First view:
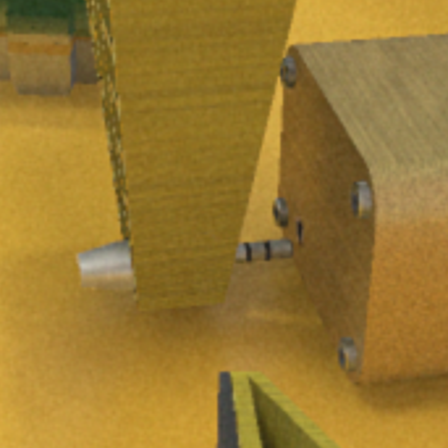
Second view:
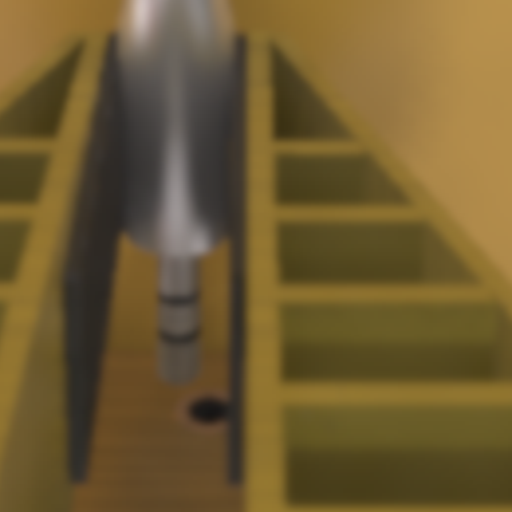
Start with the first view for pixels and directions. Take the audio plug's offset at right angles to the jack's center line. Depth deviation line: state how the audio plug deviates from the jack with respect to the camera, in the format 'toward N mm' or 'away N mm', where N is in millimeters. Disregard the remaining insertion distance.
toward 1.2 mm

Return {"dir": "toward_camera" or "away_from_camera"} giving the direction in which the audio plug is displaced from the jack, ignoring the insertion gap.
{"dir": "toward_camera"}

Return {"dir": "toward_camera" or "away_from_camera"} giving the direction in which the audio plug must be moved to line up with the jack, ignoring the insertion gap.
{"dir": "away_from_camera"}

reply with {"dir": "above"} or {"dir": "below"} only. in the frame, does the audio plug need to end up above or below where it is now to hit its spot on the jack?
{"dir": "above"}

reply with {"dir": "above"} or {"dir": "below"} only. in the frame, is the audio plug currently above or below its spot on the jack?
{"dir": "below"}

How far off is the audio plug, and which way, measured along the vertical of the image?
2.9 mm toward the bottom
